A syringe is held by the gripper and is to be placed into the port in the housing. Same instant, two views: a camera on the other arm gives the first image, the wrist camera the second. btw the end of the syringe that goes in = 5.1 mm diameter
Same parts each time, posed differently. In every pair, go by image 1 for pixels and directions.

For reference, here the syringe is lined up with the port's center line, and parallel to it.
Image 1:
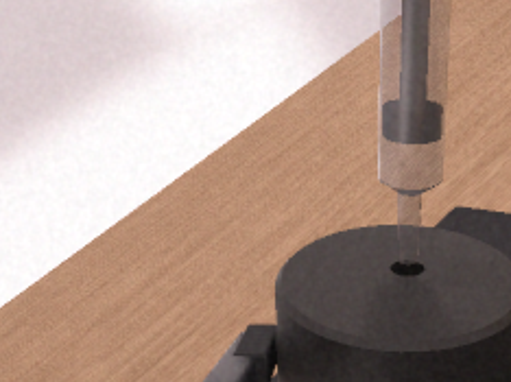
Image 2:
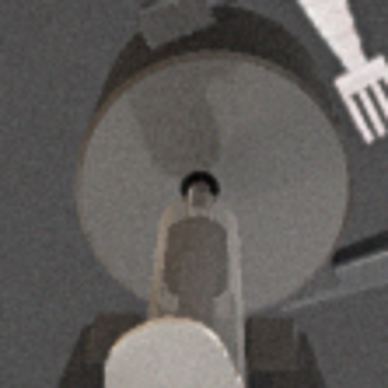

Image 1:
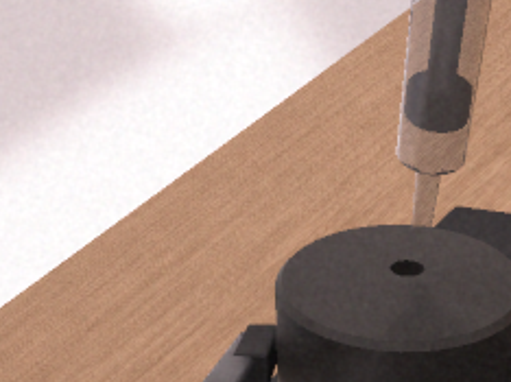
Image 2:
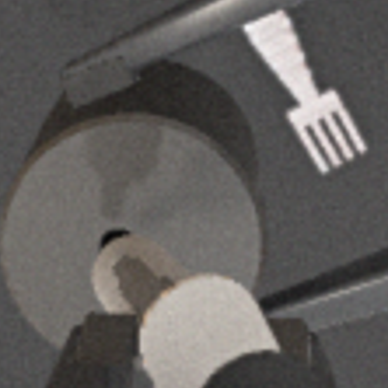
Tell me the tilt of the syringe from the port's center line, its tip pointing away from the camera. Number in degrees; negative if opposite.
18

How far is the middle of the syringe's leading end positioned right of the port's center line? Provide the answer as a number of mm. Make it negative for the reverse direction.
2.6

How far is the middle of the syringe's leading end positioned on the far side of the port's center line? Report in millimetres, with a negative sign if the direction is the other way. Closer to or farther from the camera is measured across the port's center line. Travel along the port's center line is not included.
-1.2

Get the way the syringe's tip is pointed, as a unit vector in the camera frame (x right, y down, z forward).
[-0.09, 0.82, 0.57]
